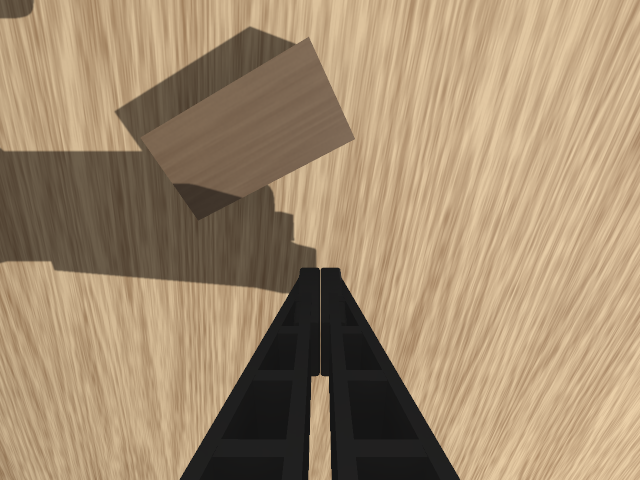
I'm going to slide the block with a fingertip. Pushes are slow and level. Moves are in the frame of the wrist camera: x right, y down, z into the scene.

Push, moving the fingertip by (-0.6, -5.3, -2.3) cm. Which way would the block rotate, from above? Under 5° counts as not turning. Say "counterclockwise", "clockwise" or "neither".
counterclockwise
